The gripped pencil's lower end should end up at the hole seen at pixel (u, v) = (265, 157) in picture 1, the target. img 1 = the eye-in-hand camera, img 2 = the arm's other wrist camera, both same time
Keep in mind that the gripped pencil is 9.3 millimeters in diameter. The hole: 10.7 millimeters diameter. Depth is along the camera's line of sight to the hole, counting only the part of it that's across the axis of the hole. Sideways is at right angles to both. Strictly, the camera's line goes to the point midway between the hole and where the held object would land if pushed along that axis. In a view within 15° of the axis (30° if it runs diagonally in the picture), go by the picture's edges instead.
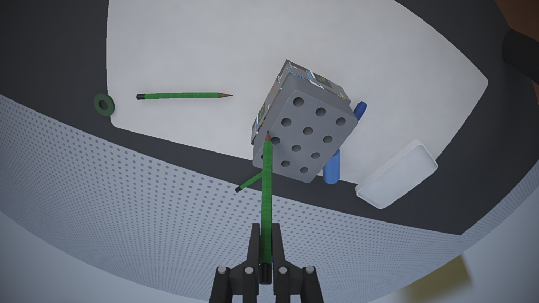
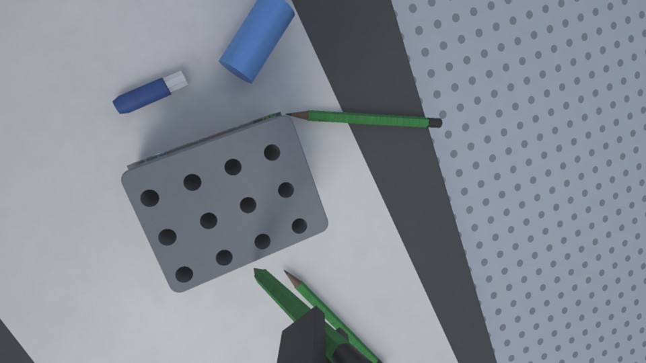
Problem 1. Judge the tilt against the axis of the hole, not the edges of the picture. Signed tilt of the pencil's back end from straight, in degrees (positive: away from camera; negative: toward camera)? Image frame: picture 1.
+8.9°

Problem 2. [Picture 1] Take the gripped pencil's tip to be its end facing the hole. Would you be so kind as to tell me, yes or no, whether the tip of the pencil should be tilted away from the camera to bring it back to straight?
Yes

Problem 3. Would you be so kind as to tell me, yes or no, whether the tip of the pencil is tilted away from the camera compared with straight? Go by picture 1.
No

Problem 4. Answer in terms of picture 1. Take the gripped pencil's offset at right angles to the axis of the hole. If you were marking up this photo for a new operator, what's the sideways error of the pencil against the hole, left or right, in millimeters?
Right, 3 mm

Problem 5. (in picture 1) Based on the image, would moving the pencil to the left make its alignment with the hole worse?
No

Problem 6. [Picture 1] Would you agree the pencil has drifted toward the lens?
Yes

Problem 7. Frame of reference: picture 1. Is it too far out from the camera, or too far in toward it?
Too far in toward the camera, 40 mm.

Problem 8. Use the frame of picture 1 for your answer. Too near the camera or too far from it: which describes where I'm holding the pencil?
Too near the camera.
